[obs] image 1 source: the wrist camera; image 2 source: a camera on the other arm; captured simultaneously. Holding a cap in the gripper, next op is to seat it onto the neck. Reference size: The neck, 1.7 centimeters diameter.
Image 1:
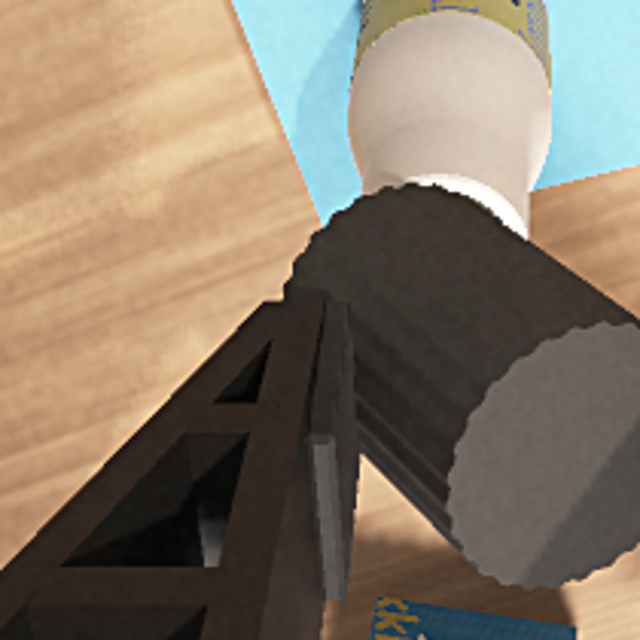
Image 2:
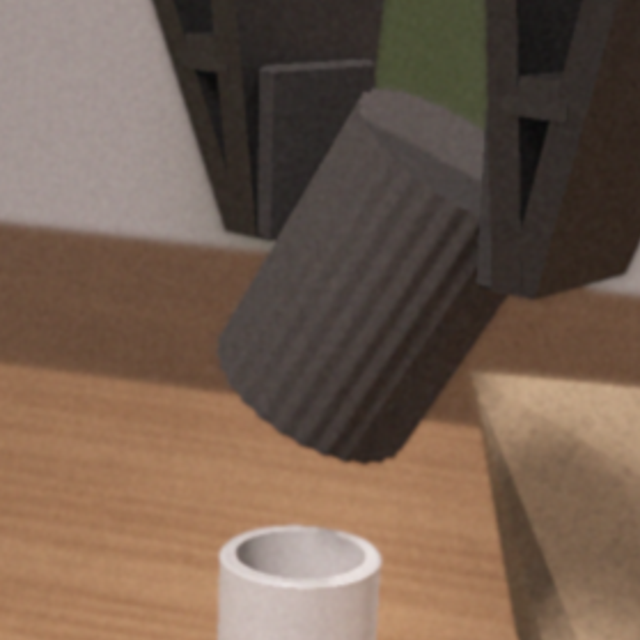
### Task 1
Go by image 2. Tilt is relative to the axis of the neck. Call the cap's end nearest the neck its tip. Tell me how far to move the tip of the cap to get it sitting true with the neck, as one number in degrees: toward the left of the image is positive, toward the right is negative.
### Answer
-26°
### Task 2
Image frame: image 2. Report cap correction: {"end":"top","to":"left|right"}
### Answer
{"end":"top","to":"left"}
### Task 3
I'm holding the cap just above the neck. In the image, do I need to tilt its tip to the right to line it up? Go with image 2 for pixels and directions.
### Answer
Yes
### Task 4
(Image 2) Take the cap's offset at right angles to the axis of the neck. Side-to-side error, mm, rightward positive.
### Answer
0.6 mm
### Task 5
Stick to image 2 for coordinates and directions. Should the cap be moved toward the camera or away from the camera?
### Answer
toward the camera
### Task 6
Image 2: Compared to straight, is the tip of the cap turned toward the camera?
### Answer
No
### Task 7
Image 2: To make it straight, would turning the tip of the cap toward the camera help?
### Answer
Yes
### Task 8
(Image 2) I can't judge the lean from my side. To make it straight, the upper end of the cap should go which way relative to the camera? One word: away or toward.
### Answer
away
